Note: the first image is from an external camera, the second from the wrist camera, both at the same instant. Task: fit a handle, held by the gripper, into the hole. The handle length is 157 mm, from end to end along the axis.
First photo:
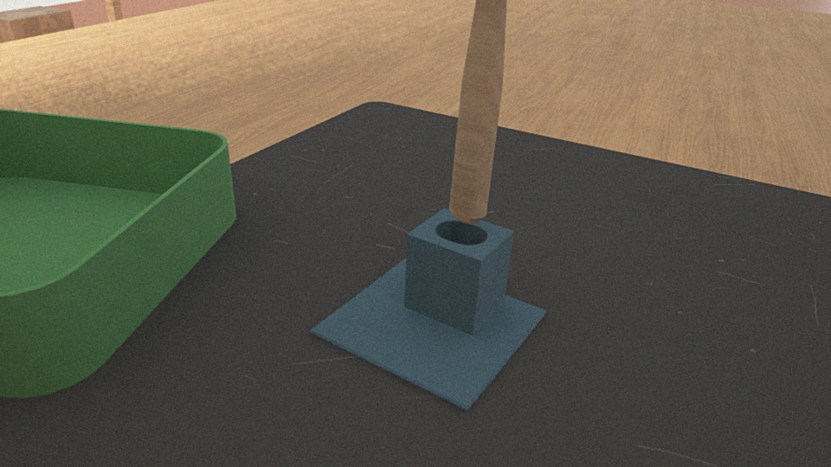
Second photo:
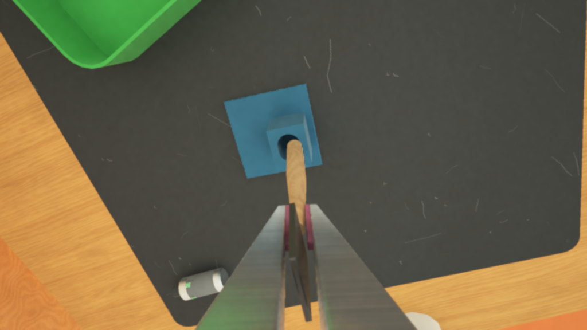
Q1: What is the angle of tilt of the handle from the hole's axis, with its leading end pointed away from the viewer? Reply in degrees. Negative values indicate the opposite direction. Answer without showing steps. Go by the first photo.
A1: -3
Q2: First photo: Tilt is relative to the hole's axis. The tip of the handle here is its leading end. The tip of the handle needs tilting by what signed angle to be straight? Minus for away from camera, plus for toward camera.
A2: -3°
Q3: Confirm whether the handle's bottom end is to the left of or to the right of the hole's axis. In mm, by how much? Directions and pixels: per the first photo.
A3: 1.8 mm right
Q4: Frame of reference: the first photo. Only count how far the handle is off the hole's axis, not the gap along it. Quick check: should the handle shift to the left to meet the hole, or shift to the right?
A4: It should shift to the left.
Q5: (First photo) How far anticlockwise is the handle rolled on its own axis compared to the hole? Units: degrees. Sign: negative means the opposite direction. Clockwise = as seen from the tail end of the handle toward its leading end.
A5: -1
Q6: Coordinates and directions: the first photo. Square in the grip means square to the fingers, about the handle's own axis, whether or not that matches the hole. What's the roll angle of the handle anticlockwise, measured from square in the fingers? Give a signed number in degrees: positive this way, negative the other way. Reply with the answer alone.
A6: 9
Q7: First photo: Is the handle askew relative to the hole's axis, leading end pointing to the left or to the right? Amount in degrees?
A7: 1 deg left
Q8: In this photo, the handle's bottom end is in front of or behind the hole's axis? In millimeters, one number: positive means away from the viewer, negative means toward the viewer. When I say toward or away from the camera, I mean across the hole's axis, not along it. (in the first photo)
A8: 4.6
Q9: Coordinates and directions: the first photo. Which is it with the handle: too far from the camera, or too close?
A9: Too far from the camera, 4.6 mm.
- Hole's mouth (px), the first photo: (461, 232)
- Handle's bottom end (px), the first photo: (466, 219)
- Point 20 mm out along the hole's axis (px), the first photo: (465, 190)
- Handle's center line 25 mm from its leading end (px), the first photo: (472, 165)
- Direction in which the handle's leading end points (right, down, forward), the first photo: [-0.07, 0.89, 0.45]
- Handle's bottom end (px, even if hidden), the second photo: (295, 148)
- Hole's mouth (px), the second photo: (289, 147)
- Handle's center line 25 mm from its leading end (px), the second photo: (295, 159)
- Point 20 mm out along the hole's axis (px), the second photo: (288, 157)
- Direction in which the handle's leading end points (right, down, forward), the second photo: [-0.01, -0.38, 0.93]
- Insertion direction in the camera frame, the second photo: [0.04, -0.39, 0.92]
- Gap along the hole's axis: 4.2 mm
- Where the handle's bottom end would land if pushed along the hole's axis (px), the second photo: (295, 146)
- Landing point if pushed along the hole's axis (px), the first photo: (465, 227)
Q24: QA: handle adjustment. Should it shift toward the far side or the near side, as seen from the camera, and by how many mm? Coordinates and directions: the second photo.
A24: Far side, 2.1 mm
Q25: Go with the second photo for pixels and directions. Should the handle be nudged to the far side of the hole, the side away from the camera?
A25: Yes
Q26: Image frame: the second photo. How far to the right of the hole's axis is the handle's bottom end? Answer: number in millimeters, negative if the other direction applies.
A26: 4.5
